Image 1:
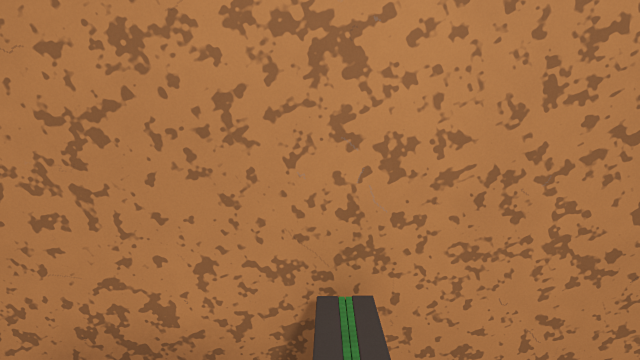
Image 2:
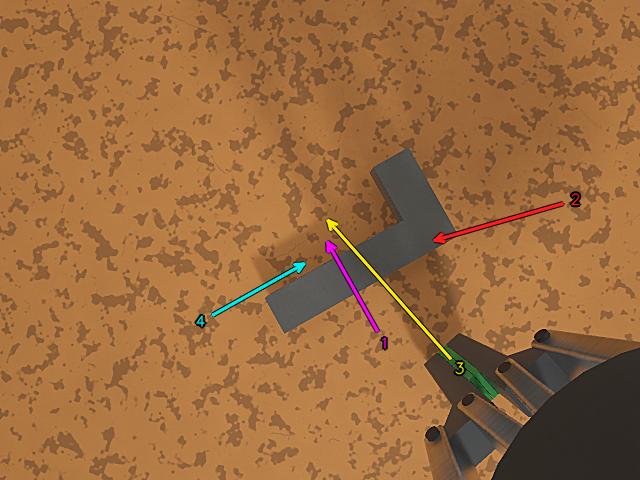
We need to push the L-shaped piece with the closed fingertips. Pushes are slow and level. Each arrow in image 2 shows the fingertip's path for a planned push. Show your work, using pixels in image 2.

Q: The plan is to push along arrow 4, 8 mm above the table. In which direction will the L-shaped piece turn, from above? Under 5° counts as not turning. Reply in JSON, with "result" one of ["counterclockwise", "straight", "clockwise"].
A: Center of mass: (370, 247)
Path: (213, 314) to (303, 264)
Looking along the push, its line passes 8 mm left of the center of mass.
The fingertip meets that side 66° from head-on, so it slides along it, and the force ends up near the center of mass.
Answer: {"result": "straight"}
